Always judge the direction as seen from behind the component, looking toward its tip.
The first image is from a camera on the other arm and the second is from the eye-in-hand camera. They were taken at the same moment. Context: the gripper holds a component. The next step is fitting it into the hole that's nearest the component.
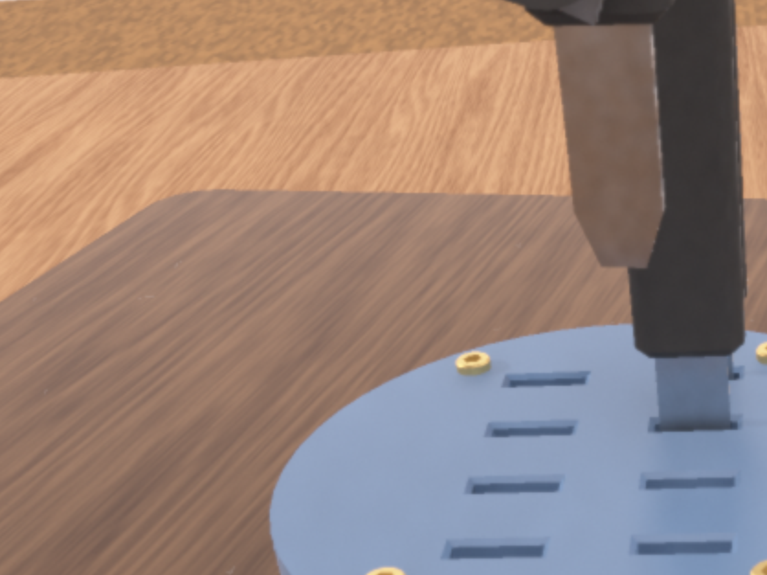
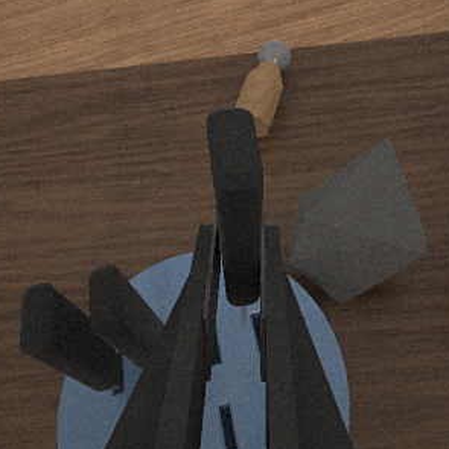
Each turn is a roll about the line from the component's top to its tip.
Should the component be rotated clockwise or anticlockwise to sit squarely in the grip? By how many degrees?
clockwise, 9 deg
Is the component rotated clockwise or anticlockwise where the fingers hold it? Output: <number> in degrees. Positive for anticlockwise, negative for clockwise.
9
